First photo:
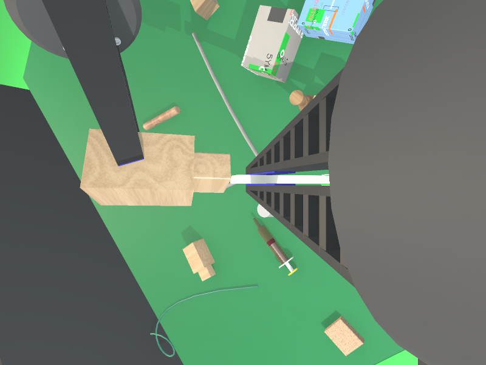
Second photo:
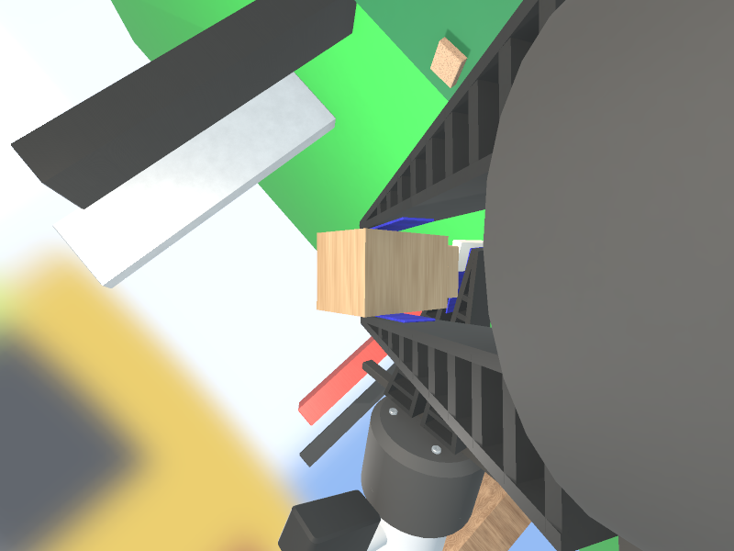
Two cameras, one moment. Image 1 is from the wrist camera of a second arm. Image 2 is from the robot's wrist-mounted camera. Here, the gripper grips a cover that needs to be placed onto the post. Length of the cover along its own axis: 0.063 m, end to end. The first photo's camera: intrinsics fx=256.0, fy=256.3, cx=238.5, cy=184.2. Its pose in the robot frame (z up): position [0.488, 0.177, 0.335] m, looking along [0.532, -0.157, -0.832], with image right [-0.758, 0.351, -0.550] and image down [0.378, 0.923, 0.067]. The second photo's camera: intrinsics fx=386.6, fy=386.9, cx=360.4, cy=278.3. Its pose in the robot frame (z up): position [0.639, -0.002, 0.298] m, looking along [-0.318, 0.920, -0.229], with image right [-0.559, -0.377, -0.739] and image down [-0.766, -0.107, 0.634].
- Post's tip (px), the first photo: (232, 179)
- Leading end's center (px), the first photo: (226, 174)
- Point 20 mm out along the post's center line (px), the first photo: (196, 179)
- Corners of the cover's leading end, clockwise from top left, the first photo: (230, 153), (231, 179), (223, 193), (223, 170)
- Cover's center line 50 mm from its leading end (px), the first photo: (125, 170)
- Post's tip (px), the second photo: (452, 255)
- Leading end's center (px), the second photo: (446, 271)
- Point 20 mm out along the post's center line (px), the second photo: (423, 256)
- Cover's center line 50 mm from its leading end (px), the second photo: (366, 272)
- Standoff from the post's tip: 4.8 mm
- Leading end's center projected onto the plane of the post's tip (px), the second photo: (452, 271)
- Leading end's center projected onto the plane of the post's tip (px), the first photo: (235, 174)

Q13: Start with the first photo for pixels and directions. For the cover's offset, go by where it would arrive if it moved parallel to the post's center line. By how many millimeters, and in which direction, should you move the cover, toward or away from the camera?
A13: 6.7 mm away from the camera

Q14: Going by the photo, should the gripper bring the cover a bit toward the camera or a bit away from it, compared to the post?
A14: A bit away from the camera, 6.7 mm.

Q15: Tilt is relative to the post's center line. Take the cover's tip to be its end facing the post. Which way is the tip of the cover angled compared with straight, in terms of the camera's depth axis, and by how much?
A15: Toward the camera, 2°

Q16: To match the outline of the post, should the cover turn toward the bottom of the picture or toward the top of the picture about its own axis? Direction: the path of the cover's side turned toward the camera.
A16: Down

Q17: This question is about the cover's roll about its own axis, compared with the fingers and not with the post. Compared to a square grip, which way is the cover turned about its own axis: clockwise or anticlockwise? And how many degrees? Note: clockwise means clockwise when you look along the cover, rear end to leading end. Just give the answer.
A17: Clockwise, 2°

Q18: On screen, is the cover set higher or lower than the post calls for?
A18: higher

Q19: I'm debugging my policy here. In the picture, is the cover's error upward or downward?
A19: Upward

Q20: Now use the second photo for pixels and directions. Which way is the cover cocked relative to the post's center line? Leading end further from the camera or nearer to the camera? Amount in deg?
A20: Further, 2°

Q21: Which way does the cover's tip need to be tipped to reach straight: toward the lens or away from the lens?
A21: Toward the lens, by 2°.
